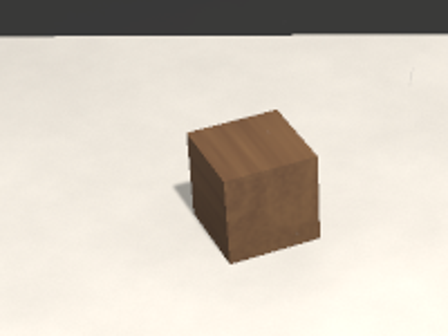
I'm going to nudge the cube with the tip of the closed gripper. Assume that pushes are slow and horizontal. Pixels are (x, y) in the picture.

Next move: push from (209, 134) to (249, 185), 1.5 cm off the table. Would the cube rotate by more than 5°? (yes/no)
no

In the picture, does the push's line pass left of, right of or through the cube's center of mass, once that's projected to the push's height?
Through it

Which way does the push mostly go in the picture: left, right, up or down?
down
